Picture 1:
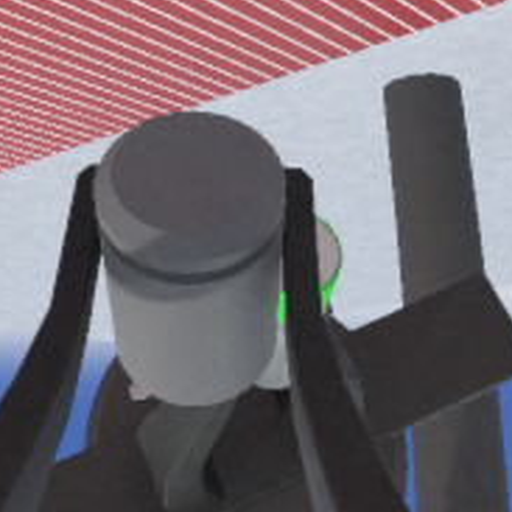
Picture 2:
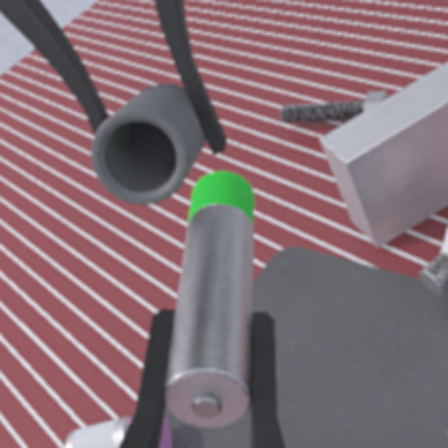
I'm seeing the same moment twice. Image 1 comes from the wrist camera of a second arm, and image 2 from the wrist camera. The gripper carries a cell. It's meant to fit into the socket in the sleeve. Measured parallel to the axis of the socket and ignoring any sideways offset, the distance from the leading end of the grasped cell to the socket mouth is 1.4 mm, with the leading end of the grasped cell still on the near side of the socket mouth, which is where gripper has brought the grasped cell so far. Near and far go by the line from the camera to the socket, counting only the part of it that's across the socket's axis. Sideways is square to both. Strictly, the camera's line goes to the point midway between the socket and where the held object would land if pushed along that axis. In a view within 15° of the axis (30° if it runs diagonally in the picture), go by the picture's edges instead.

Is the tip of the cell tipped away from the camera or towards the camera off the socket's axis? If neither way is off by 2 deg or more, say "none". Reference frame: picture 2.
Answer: Towards
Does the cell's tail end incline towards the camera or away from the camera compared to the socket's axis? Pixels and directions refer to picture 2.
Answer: Away
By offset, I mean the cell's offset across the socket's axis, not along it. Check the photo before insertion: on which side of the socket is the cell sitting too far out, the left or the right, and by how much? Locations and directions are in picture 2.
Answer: The right, 15.5 mm
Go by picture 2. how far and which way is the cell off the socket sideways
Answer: 15.5 mm right
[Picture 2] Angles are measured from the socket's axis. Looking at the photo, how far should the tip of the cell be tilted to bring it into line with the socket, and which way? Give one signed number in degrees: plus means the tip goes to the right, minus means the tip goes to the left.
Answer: 11°
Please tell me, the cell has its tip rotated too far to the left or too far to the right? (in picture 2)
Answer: Too far to the left.
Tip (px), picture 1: (296, 252)
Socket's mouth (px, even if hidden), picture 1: (196, 330)
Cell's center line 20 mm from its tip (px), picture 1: (283, 305)
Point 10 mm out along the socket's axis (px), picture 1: (198, 379)
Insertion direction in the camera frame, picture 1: [-0.01, -0.75, -0.67]
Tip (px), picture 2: (223, 196)
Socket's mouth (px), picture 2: (139, 158)
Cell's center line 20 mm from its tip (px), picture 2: (217, 272)
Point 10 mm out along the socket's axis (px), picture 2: (124, 176)
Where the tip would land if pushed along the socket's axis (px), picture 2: (224, 193)
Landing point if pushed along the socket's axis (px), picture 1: (297, 245)
